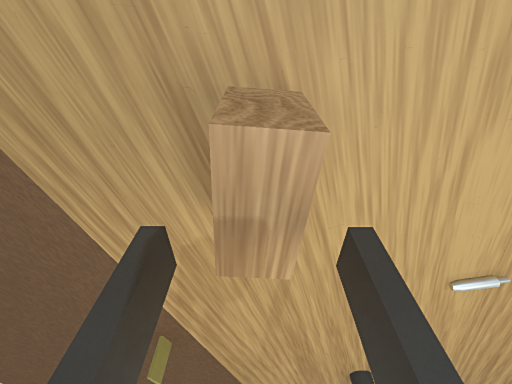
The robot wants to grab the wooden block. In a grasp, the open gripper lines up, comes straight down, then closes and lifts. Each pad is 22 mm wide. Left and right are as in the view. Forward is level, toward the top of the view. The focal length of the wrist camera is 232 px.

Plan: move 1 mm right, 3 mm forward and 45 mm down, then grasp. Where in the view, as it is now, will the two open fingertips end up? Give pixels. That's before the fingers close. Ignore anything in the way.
[197, 178] and [319, 179]

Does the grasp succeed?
Yes

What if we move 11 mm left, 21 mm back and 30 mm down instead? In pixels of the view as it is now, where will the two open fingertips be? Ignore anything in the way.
[175, 230] and [296, 230]
